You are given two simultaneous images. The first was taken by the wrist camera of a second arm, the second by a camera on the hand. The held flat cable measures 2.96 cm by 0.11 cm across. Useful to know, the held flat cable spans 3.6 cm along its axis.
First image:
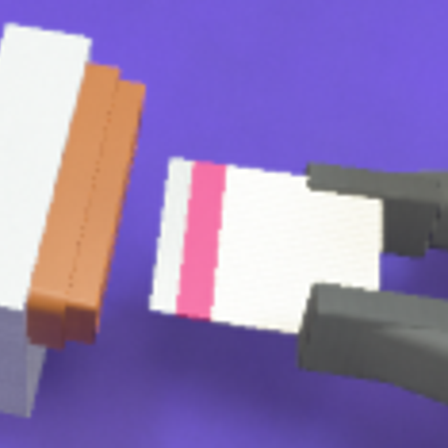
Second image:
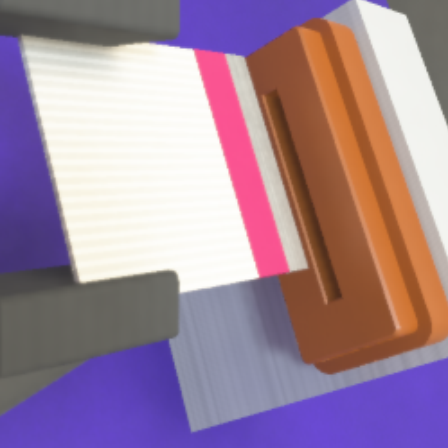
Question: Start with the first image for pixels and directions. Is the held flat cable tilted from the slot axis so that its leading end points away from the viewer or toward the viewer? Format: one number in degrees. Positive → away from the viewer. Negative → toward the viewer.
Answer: -1
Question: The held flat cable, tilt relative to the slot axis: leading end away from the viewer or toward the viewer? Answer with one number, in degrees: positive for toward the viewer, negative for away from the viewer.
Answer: 1
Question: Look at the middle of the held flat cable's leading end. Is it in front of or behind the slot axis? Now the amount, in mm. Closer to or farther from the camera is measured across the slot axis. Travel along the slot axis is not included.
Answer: In front, 3.6 mm
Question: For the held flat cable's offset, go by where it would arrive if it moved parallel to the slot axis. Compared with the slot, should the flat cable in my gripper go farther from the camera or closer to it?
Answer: It should go farther from the camera.
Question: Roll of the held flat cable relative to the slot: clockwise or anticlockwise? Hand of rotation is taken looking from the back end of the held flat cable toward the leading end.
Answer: Clockwise
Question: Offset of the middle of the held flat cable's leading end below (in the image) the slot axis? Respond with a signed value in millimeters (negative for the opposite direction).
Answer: 2.1
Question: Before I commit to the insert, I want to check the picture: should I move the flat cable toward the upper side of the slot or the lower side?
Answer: Move it toward the upper side in the picture.
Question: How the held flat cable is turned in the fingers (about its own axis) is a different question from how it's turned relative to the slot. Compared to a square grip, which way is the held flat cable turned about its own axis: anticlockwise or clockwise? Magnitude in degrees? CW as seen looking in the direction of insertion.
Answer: Anticlockwise, 21 degrees
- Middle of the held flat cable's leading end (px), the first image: (160, 232)
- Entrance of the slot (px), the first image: (120, 212)
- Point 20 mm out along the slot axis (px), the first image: (236, 234)
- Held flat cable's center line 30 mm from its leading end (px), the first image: (341, 258)
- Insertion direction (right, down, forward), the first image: [-0.97, -0.19, 0.16]
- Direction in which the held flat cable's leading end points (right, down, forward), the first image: [-0.98, -0.14, 0.14]
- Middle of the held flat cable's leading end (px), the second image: (271, 160)
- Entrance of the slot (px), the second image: (300, 191)
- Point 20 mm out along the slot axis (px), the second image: (201, 189)
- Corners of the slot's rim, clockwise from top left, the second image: (263, 95), (275, 88), (340, 297), (326, 302)
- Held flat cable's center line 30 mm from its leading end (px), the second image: (97, 161)
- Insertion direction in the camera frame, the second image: [0.63, 0.06, 0.77]
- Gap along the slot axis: 7.4 mm
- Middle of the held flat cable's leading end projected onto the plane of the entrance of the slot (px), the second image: (304, 162)
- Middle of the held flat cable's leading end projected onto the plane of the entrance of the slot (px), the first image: (117, 223)
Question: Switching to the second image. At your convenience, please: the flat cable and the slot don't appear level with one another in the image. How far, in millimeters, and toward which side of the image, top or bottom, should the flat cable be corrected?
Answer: Toward the bottom, 4.1 mm
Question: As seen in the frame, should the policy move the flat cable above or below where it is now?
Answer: Below
